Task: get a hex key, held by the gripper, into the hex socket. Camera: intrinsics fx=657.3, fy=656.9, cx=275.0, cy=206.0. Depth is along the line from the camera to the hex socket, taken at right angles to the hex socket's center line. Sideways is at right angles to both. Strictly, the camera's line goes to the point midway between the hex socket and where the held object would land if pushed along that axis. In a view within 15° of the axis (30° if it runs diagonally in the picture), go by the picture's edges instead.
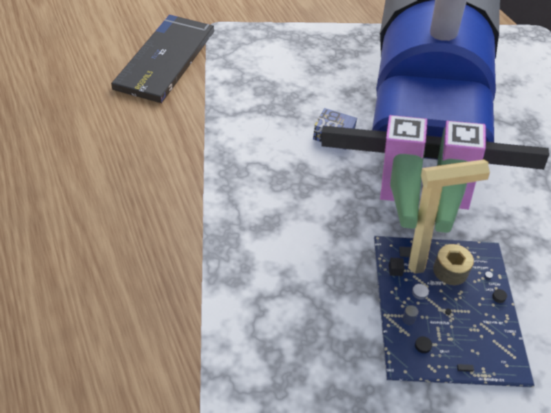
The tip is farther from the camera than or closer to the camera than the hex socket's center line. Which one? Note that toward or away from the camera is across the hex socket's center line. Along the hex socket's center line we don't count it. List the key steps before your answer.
Tip at (417, 267), hex socket at (456, 257)
Gap along the axis ≈ 13.0 mm
Pushed straight in, it lands at (411, 282)
Its miss has a component of 39.7 px closer to the camera
Scale that way ≈ 1.54 px/mm
Offset = 39.7 / 1.54 = 25.8 mm
So: closer

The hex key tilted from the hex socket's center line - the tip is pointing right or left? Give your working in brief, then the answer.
Tip at (417, 267)
50 mm back along its center line: (430, 196)
If it were straight, that would be at (442, 197)
The difference has a component of 10.8 px left
At about 2.42 px/mm, that's 10.8 / 2.42 = 4.5 mm
Its top leans asin(4.5 / 50) = 5° that way, so its tip points right
So: right

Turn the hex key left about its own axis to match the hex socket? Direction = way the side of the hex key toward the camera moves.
yes
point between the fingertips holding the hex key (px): (426, 225)
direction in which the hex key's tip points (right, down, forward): [0.04, 0.67, 0.74]
